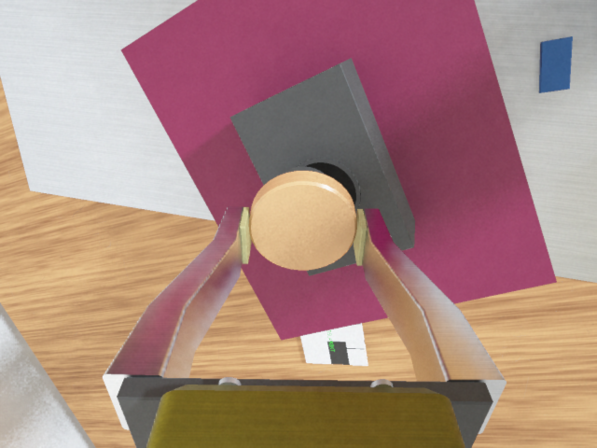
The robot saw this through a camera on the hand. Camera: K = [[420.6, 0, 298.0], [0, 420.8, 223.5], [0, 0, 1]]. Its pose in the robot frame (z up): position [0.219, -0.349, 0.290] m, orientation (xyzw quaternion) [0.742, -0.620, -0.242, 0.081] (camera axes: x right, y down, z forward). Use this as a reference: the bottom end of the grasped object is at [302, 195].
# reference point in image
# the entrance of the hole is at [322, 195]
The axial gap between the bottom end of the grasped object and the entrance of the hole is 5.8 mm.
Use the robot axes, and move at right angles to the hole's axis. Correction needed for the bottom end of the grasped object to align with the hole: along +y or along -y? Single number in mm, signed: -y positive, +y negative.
+8.1

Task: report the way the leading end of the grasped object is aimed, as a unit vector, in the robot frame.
[0.12, 0.27, -0.96]

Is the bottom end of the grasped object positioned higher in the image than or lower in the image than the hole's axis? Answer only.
higher

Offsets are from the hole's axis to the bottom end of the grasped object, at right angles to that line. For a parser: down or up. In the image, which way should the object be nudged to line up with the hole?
down

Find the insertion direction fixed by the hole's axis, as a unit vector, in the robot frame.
[0.00, 0.00, -1.00]

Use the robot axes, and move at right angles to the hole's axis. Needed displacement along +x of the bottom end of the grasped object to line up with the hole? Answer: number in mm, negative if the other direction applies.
-0.5

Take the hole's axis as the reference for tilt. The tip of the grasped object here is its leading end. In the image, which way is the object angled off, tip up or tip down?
Tip up

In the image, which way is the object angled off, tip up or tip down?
Tip up

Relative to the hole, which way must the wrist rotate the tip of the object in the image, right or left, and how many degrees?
Right, 14.5 degrees

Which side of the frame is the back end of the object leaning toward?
Right
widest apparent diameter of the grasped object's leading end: 63 px
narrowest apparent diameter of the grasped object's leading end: 54 px
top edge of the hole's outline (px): [323, 162]
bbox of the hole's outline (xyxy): [290, 162, 356, 225]
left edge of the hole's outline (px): [290, 191]
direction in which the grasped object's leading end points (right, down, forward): [0.00, -0.57, 0.82]
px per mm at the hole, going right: 2.1
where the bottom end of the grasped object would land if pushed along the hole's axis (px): [305, 190]
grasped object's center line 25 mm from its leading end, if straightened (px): [287, 217]
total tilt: 17.0°
